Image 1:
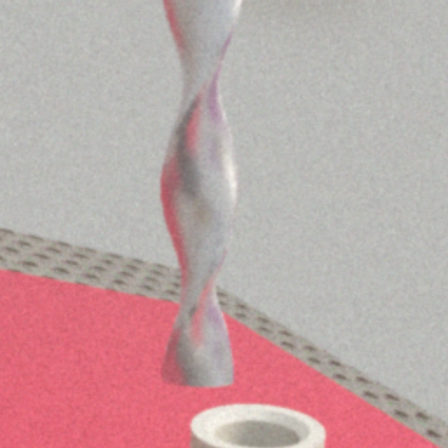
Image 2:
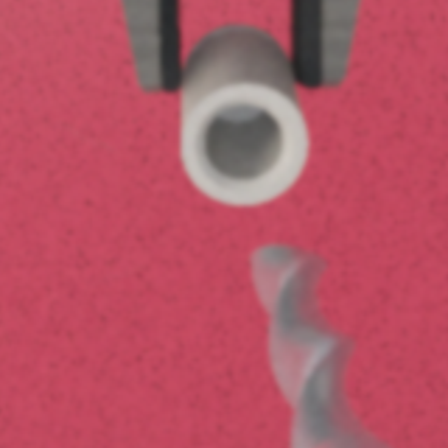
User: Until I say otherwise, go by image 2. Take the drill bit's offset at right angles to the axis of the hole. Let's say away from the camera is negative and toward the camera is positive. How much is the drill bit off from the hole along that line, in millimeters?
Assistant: -13 mm
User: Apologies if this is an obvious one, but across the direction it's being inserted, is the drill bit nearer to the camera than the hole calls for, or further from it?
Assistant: further
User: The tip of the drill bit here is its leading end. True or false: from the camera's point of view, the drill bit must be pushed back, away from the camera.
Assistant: False
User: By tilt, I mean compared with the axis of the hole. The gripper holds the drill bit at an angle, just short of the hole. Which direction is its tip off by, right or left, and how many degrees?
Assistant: Left, 2 degrees
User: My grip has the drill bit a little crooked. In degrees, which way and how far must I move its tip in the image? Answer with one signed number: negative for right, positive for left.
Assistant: -2°
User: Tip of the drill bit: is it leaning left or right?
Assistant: Left.
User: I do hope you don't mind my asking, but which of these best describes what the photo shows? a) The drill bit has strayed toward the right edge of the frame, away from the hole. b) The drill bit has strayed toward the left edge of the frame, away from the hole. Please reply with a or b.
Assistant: a
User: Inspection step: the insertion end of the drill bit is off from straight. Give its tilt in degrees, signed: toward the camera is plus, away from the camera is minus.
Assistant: -2°
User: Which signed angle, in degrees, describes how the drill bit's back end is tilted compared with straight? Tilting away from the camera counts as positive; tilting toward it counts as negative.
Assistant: -2°
